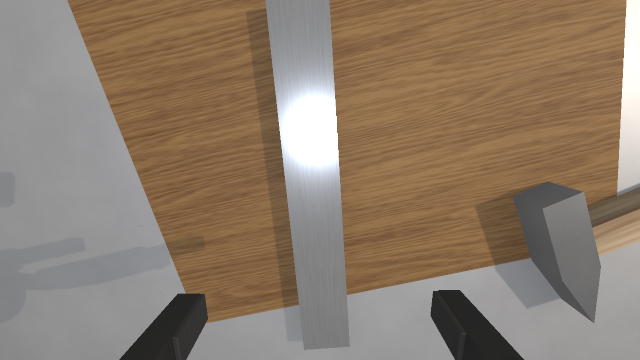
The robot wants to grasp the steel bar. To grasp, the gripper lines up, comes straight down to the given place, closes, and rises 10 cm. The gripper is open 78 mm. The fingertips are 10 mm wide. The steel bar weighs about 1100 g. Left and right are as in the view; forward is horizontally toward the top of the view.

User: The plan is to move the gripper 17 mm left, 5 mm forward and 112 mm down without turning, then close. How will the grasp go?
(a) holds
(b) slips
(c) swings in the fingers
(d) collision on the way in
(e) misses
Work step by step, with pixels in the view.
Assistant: Open fingertips: (244, 195) and (347, 194)
Their height above the table: 7 mm
Way in: clear.
The fingers overlap it by 7 mm from their tips.
Width at the pads: 39 mm
Once gripped, the pads press on it head-on.
Weight: about 1100 g
Center of mass: (314, 198), 3 mm horizontally from the middle of where it's gripped
The pads can hold that.
Answer: a
